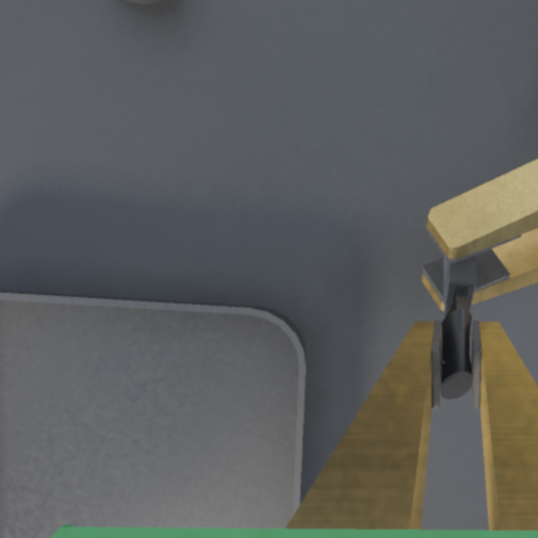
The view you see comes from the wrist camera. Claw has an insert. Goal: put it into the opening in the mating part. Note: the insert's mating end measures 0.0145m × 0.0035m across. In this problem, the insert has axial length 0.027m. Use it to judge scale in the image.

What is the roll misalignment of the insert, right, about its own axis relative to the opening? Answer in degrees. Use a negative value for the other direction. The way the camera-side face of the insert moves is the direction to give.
10
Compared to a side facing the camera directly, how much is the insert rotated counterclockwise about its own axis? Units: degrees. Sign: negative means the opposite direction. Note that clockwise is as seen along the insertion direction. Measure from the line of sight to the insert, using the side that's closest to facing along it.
-17
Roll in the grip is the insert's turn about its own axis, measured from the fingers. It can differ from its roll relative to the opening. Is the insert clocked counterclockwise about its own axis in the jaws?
no
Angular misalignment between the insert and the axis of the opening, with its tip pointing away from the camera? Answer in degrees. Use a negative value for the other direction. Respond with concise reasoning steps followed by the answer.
If it were straight, the insert would be seen about 56° from end-on
It's seen about 56° from end-on
Its tail end leans 56 - 56 = 0°
Answer: 0
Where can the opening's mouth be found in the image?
[459, 300]
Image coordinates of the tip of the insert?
[455, 308]
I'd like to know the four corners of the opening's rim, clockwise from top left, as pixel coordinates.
[455, 286], [469, 286], [463, 314], [450, 314]
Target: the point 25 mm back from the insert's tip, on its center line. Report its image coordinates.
[456, 380]
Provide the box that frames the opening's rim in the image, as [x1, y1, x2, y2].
[450, 286, 469, 314]
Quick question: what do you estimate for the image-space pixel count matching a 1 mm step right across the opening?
3.2
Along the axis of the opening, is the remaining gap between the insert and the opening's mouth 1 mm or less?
no
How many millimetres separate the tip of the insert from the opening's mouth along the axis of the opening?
4.1 mm
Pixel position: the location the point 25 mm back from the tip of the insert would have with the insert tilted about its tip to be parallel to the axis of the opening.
[456, 380]
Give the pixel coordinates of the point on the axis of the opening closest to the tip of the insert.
[459, 311]
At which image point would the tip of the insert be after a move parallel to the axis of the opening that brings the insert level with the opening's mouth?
[454, 297]
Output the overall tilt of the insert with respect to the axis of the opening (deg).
0 deg
